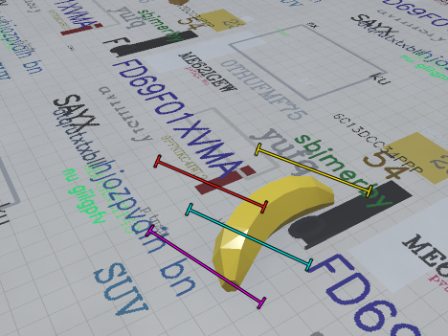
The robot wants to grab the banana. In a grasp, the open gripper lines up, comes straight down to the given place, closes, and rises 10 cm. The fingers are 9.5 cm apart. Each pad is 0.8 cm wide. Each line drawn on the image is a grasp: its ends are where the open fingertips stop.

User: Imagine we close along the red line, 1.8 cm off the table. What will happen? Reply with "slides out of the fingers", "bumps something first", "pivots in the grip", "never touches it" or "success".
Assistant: bumps something first
